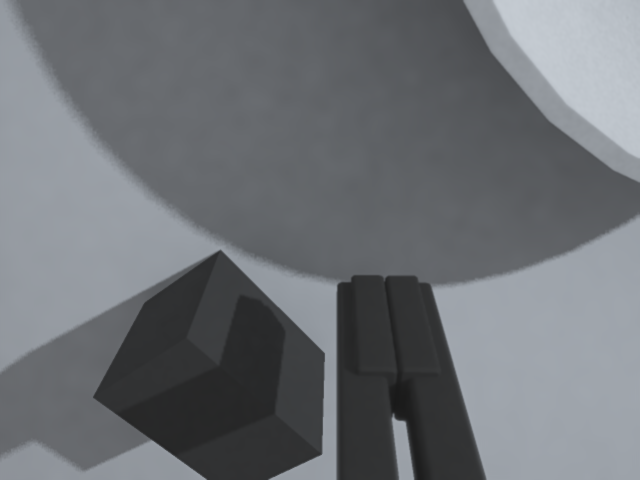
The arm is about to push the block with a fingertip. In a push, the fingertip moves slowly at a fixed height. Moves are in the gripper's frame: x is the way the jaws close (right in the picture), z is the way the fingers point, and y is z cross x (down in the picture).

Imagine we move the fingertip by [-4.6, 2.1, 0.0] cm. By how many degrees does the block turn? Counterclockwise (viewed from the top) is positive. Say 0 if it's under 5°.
46

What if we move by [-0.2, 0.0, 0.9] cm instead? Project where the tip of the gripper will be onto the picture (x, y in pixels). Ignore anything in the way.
[369, 273]

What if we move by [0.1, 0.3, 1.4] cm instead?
[382, 275]

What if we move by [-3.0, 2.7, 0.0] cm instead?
[248, 388]

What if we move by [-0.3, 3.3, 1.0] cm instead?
[362, 378]

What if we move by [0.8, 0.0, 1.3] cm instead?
[414, 263]
